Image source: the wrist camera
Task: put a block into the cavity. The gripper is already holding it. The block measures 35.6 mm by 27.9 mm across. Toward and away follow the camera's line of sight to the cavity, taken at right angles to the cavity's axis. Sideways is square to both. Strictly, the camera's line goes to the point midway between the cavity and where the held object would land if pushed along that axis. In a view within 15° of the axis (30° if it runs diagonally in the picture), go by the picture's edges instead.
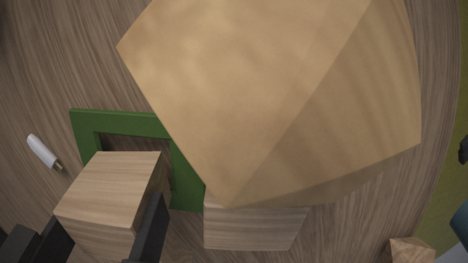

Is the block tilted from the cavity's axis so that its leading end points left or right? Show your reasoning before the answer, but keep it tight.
Leading end at (134, 173)
30 mm back along its center line: (113, 217)
If it were straight, that would be at (110, 217)
The difference has a component of 2.8 px right
At about 2.4 px/mm, that's 2.8 / 2.4 = 1.2 mm
Its tail end leans asin(1.2 / 30) = 2° that way, so its leading end points left
Answer: Left

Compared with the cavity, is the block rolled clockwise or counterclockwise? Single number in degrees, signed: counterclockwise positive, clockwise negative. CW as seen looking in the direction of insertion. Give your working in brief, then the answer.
Across its leading end, its midline runs from (107, 172) to (165, 173)
Matched to the cavity, that would run from (106, 169) to (165, 176)
So it's rolled about 6° counterclockwise
Answer: +6

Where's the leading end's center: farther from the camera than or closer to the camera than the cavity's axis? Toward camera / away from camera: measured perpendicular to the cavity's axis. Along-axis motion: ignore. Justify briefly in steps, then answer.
Leading end at (134, 173), cavity at (134, 165)
Gap along the axis ≈ 1.0 mm
Pushed straight in, it lands at (135, 172)
Its miss has a component of 5.3 px farther from the camera
Scale that way ≈ 1.34 px/mm
Offset = 5.3 / 1.34 = 4.0 mm
Answer: Farther

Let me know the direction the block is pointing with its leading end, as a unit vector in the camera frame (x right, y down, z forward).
[-0.05, -0.47, 0.88]

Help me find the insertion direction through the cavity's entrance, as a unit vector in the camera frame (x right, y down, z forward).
[0.00, -0.46, 0.89]
